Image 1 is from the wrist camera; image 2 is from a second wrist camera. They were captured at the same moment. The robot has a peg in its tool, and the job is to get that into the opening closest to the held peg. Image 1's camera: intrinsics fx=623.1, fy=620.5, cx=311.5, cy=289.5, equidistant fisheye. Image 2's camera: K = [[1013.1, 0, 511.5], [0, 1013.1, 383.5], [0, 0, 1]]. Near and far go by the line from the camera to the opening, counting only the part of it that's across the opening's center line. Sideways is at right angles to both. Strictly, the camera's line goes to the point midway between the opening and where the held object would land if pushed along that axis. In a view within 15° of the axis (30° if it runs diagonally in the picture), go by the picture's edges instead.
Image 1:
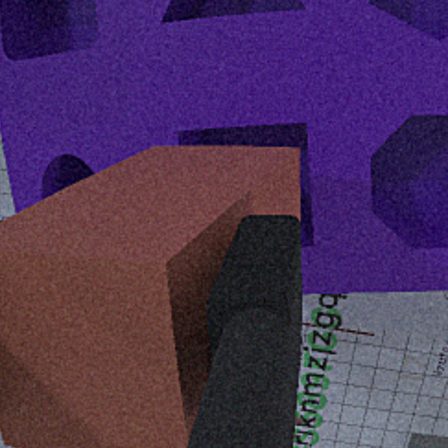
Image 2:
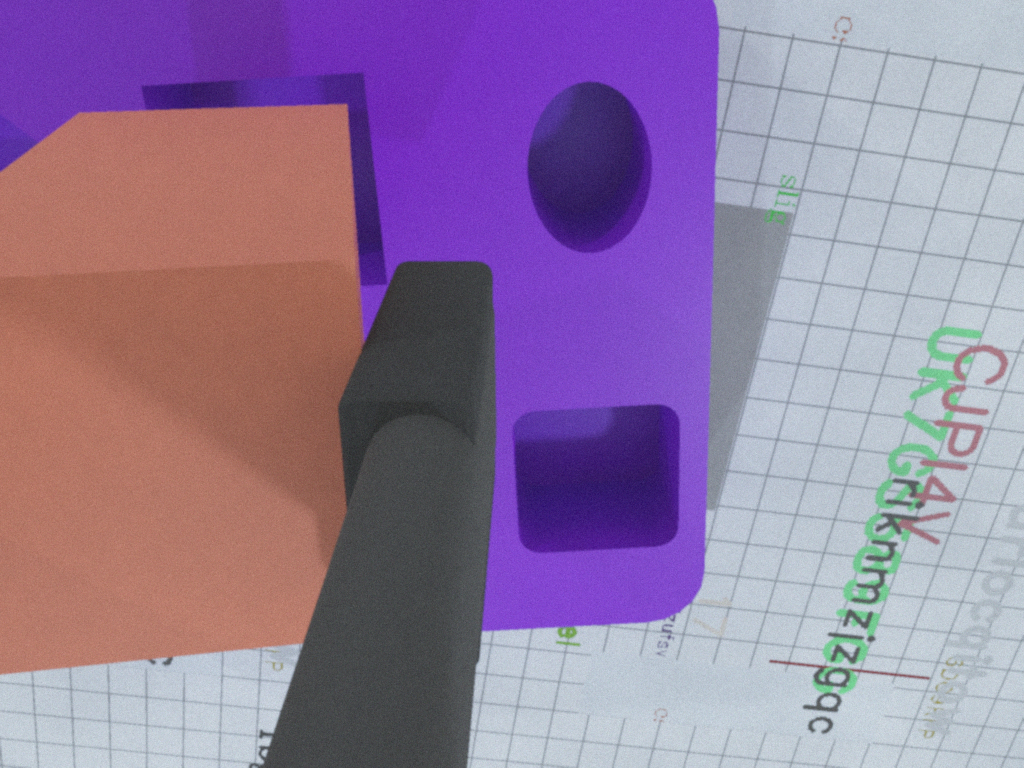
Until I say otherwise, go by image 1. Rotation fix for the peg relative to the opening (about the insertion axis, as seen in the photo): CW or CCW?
CCW
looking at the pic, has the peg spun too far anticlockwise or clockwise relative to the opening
clockwise
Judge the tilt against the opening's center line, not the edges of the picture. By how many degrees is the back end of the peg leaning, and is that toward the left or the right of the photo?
7°, toward the left.
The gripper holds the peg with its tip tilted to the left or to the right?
The tip is tilted to the right.
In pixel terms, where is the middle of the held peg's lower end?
(227, 218)
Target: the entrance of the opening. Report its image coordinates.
(246, 189)
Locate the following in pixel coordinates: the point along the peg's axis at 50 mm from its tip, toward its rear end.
(126, 313)
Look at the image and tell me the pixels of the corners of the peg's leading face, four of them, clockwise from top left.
(155, 145), (299, 147), (301, 292), (167, 281)
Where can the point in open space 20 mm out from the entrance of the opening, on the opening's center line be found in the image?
(232, 211)
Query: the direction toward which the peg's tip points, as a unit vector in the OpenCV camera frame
[0.21, -0.40, 0.89]
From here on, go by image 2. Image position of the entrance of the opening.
(269, 189)
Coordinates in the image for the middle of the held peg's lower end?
(231, 234)
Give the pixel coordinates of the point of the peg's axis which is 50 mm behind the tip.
(181, 384)
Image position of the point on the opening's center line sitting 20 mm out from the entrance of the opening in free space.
(241, 223)
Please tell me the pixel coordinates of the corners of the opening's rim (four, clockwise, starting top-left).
(141, 85), (363, 72), (387, 284), (183, 296)
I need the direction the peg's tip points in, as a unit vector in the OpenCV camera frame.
[-0.15, -0.41, 0.90]
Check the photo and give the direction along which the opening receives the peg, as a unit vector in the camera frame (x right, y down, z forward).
[-0.01, -0.42, 0.91]
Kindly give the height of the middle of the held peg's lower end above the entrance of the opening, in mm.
25.8 mm
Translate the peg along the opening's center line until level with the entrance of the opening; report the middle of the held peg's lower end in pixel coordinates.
(269, 189)
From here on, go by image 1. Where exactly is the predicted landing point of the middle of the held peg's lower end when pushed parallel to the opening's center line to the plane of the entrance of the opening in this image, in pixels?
(246, 189)
